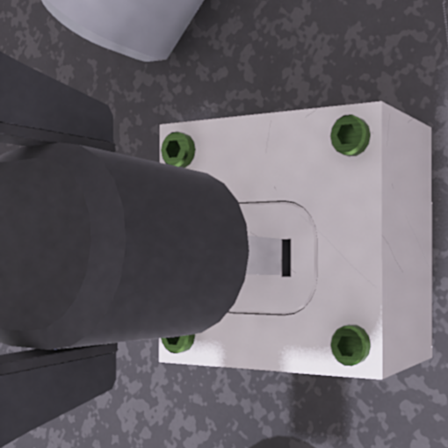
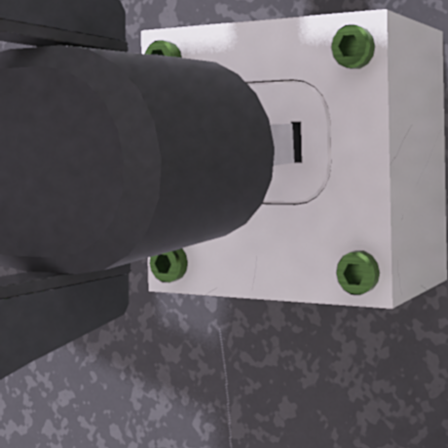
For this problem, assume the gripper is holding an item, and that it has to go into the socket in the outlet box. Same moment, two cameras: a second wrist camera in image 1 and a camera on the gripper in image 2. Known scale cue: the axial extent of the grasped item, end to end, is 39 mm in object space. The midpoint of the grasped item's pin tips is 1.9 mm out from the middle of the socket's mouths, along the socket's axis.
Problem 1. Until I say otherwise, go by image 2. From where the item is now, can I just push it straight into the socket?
No. Swing the item's rear end 2.5° toward the top of the picture and 2.6° away from the viewer, pivoting on its tip. Then guide it straight in.
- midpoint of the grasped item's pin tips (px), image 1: x=250, y=257
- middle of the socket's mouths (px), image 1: x=256, y=257
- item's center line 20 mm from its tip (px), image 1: x=154, y=251
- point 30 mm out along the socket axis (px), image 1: x=109, y=259
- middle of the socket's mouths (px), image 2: x=263, y=142
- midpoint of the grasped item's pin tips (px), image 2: x=256, y=143
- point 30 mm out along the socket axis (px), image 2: x=103, y=144
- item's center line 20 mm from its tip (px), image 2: x=162, y=151
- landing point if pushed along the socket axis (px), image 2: x=263, y=143
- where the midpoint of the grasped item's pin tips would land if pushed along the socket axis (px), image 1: x=257, y=257
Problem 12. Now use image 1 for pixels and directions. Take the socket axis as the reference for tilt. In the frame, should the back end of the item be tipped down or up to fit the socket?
down
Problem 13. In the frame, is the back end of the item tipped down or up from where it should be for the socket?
up
